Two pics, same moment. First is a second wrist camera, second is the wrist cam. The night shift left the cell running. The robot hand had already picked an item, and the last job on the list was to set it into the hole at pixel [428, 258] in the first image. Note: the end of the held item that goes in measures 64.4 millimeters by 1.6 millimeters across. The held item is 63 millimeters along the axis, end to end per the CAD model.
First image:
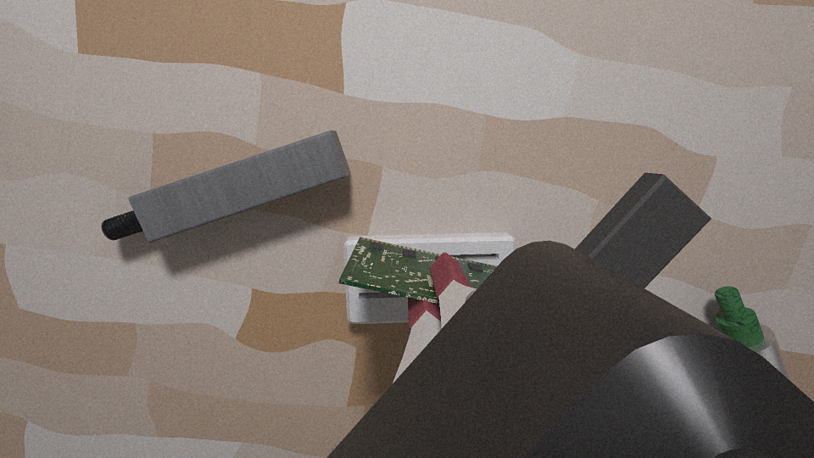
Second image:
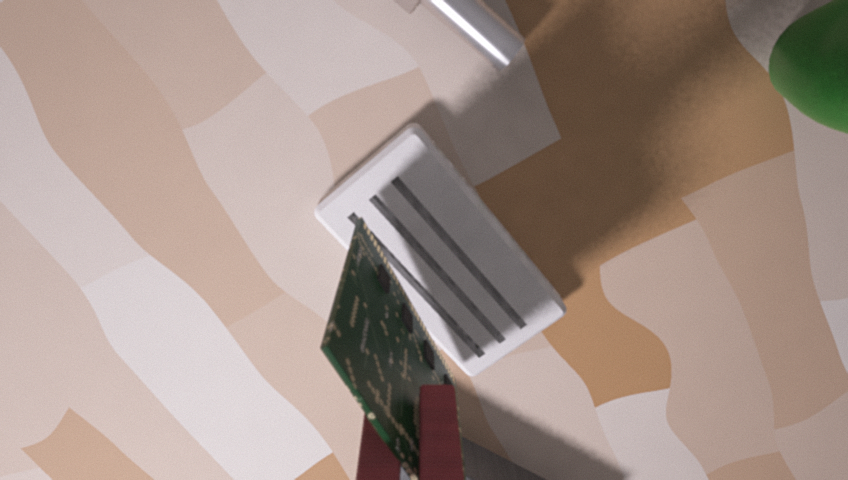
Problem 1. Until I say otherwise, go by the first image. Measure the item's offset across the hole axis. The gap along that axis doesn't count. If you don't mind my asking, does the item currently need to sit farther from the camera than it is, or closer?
farther
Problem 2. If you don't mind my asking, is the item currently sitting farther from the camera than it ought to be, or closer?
closer
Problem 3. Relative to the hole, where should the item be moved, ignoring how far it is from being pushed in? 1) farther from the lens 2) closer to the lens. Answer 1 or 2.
1
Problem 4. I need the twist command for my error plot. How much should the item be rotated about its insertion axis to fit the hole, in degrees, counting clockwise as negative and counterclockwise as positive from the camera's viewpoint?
13°
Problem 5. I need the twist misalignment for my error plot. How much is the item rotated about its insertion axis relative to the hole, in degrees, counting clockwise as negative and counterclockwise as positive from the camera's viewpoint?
-13°
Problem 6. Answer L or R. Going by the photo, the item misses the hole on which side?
R
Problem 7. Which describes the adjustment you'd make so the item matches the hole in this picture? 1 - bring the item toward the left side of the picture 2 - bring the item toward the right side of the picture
1
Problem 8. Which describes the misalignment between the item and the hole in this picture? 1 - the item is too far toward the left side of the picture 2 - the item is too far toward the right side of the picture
2
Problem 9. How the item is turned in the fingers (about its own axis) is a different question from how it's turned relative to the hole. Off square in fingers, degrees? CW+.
-27°
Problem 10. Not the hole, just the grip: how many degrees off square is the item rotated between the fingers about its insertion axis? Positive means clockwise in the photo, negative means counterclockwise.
-27°
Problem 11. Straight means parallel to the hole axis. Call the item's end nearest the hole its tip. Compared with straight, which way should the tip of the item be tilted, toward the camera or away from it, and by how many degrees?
Toward the camera, 2°
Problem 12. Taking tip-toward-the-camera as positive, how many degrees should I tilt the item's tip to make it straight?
2 degrees
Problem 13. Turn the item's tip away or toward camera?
toward
